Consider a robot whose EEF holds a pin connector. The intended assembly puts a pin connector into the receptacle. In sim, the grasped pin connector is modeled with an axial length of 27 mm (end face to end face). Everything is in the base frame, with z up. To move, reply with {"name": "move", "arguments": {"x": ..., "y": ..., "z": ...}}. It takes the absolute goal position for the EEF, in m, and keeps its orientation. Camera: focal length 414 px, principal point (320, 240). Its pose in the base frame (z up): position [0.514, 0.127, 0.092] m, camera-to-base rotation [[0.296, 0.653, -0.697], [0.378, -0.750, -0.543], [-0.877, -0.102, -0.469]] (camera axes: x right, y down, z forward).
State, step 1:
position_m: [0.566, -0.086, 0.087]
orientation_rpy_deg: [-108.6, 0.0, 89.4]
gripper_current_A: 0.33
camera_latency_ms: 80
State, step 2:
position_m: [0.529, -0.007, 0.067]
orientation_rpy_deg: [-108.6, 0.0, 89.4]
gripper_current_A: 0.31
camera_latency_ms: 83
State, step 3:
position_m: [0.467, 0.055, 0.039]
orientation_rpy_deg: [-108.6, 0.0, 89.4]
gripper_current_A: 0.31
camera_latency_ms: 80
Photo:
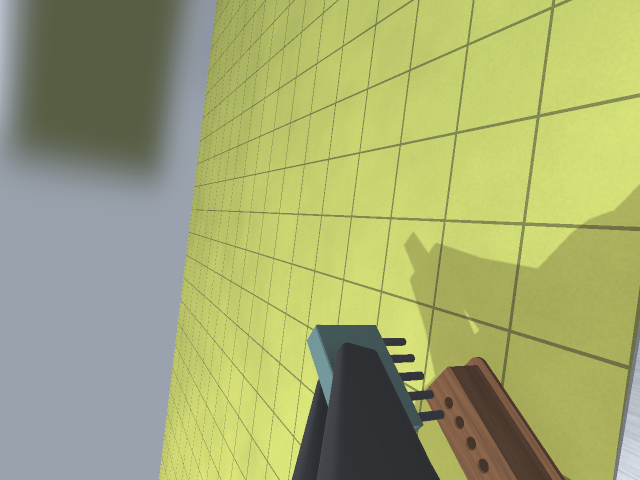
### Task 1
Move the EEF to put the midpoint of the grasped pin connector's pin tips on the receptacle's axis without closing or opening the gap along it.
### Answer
{"name": "move", "arguments": {"x": 0.483, "y": 0.052, "z": 0.039}}
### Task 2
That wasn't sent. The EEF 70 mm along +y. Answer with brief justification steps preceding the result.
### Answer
Now at [0.467, 0.055, 0.039]
Move by [0.000, 0.070, 0.000]
x: 0.467 + 0.000 = 0.467
y: 0.055 + 0.070 = 0.125
z: 0.039 + 0.000 = 0.039
Answer: {"name": "move", "arguments": {"x": 0.467, "y": 0.125, "z": 0.039}}
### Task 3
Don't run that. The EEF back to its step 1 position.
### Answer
{"name": "move", "arguments": {"x": 0.566, "y": -0.086, "z": 0.087}}
